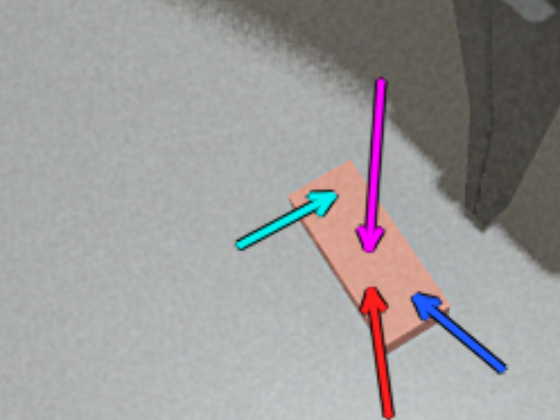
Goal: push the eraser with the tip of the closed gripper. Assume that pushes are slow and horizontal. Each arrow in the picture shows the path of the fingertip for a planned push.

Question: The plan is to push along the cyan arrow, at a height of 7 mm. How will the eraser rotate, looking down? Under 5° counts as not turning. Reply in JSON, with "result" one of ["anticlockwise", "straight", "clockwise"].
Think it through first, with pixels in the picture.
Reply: The push goes from [239, 245] to [331, 195].
In the picture, it goes mostly right.
The center of mass is at [368, 256].
The push's line passes above the center of mass.
Pushing right, above the center of mass, turns it clockwise.
Answer: {"result": "clockwise"}
